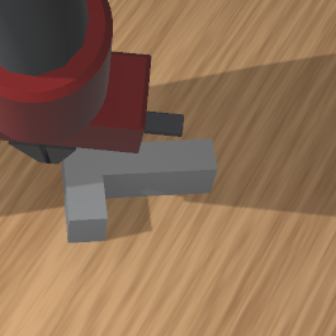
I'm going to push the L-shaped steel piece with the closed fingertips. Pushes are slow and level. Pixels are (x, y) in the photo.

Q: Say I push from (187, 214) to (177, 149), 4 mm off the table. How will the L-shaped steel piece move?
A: It slides, and turns counterclockwise by about 35° (seen from above).

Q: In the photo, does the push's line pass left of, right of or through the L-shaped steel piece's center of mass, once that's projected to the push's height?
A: Right of it

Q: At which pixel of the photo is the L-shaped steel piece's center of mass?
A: (124, 179)
